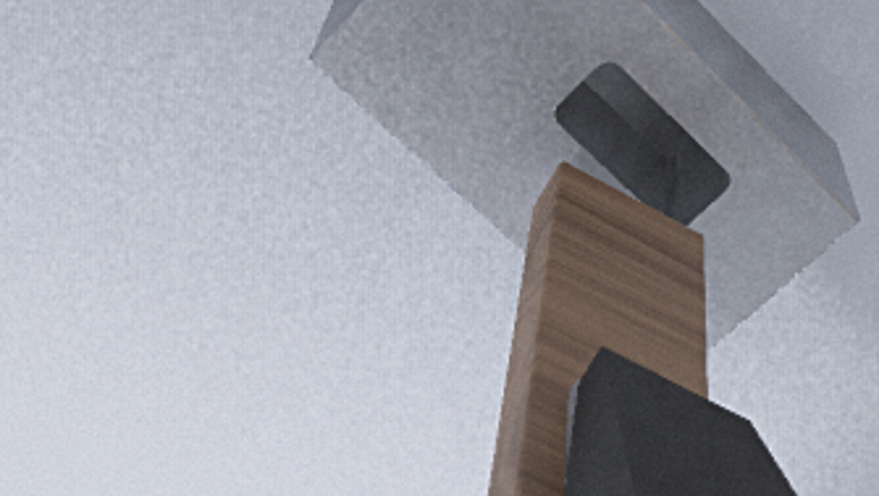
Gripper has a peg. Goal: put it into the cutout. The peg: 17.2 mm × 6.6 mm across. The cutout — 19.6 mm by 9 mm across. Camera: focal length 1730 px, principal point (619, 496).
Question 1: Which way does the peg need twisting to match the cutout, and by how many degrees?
Clockwise, 16°
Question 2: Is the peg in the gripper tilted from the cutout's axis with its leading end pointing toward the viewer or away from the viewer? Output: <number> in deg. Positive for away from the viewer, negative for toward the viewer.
-2
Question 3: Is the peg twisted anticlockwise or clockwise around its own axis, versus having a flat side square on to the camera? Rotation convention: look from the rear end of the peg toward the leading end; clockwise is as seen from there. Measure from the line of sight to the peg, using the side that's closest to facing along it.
Clockwise
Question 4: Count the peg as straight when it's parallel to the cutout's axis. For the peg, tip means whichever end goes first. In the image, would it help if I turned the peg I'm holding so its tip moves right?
No
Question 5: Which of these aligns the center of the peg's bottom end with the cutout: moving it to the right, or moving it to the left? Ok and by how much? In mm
Right, 3.0 mm
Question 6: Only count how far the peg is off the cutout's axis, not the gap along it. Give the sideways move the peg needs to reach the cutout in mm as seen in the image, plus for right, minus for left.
+3.0 mm
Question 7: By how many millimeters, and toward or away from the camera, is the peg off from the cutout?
4.7 mm away from the camera.
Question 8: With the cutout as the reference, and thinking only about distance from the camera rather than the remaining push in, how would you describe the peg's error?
Further from the camera than the target
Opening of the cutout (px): (643, 148)
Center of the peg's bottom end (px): (618, 224)
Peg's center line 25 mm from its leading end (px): (611, 344)
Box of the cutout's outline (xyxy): [548, 55, 737, 235]
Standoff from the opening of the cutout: 8.7 mm
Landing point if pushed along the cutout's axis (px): (618, 190)
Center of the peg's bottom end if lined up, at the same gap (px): (645, 179)
